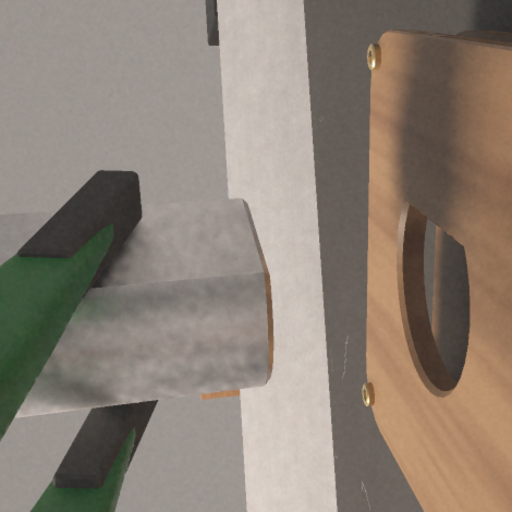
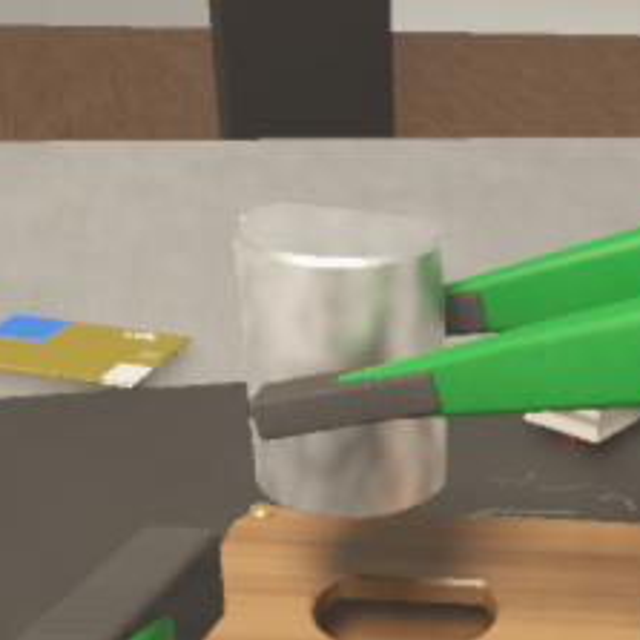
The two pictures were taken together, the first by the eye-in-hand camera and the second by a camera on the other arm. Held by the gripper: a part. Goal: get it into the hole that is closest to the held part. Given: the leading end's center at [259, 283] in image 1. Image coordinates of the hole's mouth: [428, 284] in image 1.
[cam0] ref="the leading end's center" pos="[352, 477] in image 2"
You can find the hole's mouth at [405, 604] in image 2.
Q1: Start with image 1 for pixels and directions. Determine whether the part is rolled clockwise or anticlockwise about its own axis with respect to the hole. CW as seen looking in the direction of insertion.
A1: Clockwise
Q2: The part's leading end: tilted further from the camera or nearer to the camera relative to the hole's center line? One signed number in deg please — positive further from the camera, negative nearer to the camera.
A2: -1
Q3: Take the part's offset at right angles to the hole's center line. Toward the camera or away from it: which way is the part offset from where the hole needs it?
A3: Away
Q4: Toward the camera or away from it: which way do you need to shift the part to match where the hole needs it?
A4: Toward
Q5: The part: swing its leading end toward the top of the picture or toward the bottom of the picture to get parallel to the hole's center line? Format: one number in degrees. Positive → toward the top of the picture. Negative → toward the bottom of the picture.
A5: -1
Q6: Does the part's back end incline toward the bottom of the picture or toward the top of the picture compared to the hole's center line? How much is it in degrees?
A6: 1 deg down
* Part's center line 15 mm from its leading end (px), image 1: [167, 292]
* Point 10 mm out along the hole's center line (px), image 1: [370, 289]
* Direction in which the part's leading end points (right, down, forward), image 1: [0.96, -0.08, 0.26]
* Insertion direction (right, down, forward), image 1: [0.96, -0.05, 0.27]
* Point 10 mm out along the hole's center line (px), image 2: [404, 559]
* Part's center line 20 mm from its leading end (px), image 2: [347, 374]
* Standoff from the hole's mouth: 27.0 mm
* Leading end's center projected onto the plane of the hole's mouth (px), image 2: [358, 604]
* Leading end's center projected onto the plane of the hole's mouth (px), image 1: [412, 272]
